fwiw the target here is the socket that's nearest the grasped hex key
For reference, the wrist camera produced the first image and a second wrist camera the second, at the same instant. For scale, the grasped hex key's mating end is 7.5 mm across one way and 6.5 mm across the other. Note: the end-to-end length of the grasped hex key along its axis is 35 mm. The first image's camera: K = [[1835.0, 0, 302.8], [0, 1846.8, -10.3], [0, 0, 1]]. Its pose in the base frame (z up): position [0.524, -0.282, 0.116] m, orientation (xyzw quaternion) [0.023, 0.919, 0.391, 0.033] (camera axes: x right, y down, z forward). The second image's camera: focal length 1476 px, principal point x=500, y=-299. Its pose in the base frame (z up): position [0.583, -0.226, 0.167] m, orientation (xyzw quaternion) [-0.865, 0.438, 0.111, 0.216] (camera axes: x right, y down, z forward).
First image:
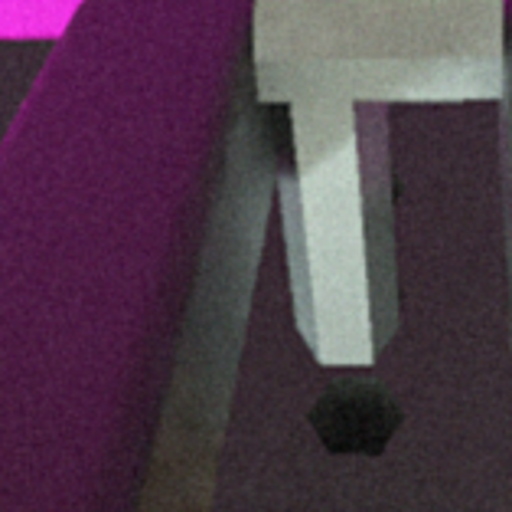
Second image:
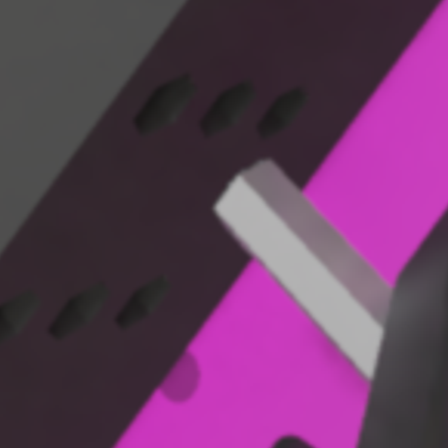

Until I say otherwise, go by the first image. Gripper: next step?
It's lined up and straight, so slide it straight in.
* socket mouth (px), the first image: x=356, y=416
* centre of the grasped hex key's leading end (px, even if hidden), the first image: x=348, y=328
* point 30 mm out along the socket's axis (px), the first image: x=334, y=176
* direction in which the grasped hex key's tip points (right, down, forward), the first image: [0.07, 0.69, 0.72]
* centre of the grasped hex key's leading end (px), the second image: x=242, y=188
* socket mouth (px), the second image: x=165, y=104
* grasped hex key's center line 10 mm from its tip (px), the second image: x=312, y=262
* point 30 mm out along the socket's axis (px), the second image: x=370, y=326
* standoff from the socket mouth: 12.0 mm
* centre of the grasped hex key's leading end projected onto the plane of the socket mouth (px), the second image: x=165, y=104
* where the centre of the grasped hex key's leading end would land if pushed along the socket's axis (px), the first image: x=356, y=415
